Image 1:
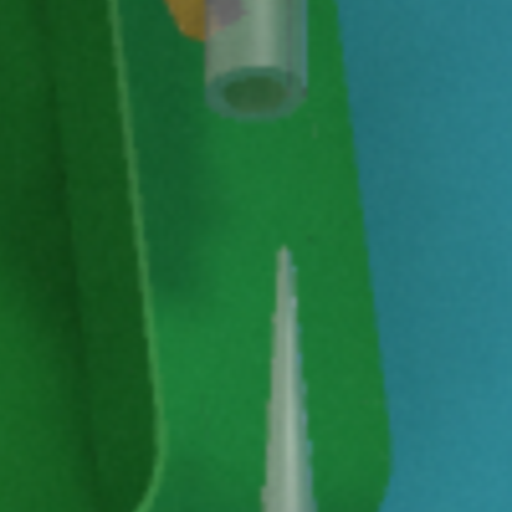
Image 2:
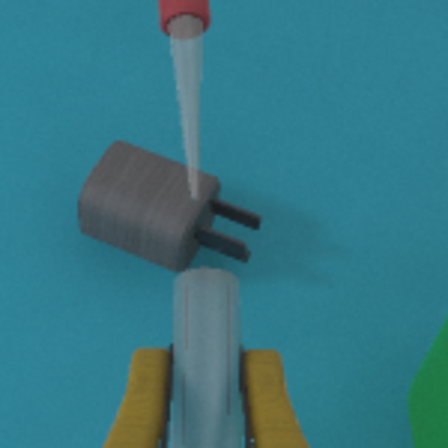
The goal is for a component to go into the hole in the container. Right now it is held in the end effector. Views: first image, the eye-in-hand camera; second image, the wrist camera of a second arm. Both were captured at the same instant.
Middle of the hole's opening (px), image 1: x=255, y=94
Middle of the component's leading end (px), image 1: x=285, y=251
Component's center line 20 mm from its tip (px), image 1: x=287, y=391
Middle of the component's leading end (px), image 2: x=195, y=200
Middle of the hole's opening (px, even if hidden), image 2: x=206, y=283
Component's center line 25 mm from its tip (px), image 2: x=190, y=110
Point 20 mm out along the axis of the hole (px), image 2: x=207, y=203
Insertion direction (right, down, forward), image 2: [-0.04, 0.86, -0.51]
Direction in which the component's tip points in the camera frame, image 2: [0.02, 0.88, -0.47]
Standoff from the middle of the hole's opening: 23 mm
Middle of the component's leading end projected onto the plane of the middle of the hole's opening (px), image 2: x=194, y=288
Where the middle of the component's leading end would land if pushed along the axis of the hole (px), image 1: x=284, y=94
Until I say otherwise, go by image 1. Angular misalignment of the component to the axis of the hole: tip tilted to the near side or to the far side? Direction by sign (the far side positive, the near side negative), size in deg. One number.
4
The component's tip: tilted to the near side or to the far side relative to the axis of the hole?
Far side
